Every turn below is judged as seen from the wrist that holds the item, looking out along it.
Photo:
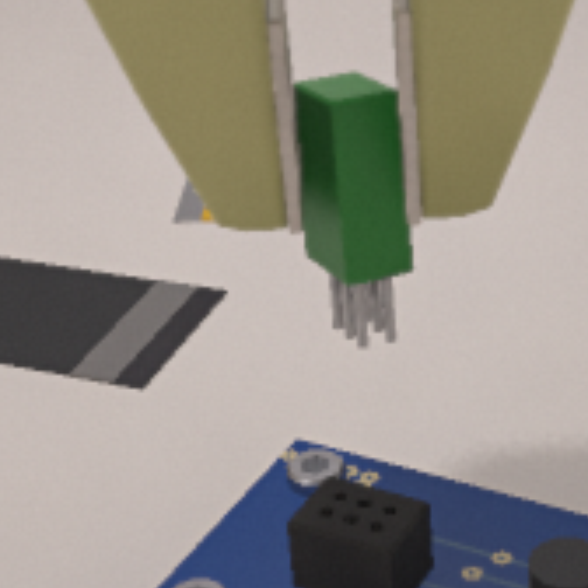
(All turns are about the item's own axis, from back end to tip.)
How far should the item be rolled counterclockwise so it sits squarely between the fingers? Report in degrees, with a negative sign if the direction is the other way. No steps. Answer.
-23
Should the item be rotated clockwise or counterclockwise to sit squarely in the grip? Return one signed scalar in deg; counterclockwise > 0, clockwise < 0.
-23
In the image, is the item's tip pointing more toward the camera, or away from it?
Away
